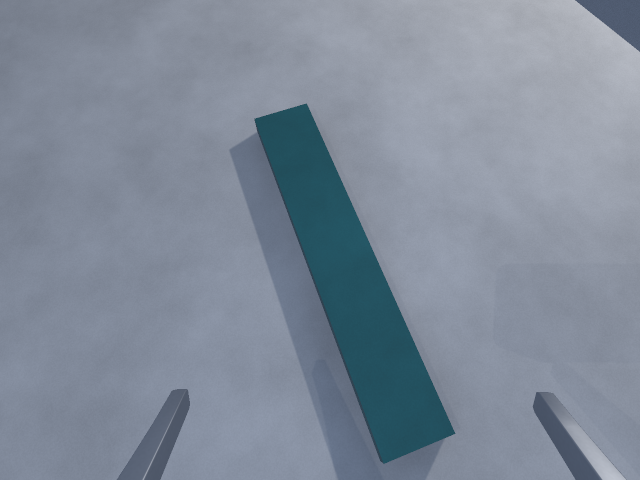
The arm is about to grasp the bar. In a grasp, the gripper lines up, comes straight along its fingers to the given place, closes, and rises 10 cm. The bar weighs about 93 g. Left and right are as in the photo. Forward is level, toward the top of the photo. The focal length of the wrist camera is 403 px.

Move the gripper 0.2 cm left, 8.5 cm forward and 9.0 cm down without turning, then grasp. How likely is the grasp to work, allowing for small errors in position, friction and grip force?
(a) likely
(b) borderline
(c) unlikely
b
